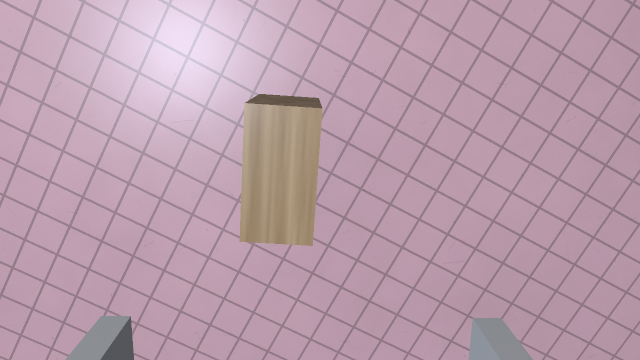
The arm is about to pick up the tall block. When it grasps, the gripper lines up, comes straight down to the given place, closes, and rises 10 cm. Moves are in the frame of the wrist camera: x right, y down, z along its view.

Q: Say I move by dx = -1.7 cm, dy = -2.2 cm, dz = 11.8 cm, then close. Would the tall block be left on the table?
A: No.

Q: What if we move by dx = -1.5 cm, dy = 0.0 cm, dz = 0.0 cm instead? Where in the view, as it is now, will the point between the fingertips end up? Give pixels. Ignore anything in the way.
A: [236, 354]

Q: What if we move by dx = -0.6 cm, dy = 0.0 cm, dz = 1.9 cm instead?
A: [284, 327]

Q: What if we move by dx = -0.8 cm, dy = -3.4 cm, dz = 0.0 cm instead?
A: [266, 201]

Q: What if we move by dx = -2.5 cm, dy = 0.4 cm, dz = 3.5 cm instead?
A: [223, 325]

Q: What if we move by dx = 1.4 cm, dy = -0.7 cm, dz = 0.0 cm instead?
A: [364, 322]

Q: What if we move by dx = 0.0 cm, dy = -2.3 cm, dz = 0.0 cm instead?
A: [303, 249]

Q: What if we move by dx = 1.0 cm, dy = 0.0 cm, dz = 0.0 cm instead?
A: [345, 354]
